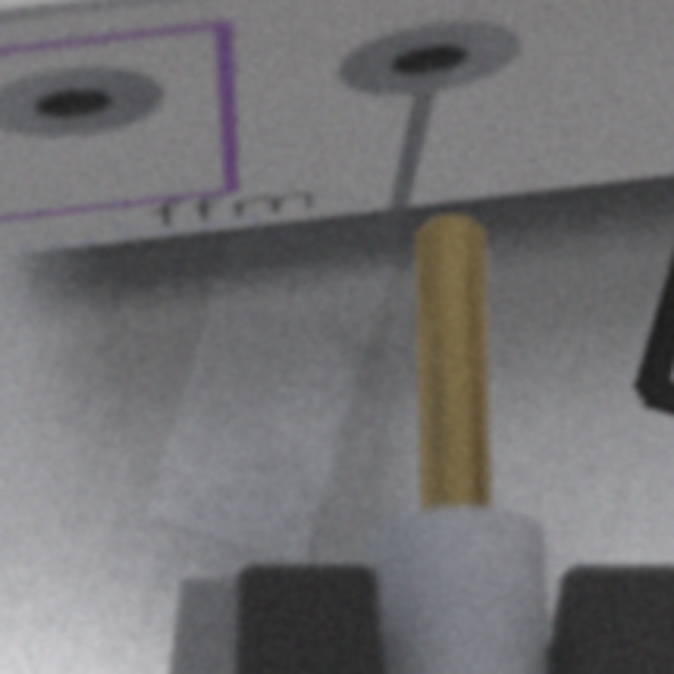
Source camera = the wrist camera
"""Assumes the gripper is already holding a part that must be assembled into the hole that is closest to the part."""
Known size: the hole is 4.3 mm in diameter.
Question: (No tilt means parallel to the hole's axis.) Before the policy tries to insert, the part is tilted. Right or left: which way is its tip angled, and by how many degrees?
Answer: Right, 5 degrees

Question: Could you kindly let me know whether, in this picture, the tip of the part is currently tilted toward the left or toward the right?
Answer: The tip is tilted toward the right.

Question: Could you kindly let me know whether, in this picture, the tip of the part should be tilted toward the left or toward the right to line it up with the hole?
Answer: The tip should be tilted toward the left.

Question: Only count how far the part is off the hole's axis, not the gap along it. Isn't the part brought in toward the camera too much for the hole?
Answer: No

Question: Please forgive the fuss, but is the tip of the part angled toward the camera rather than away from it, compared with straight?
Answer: No
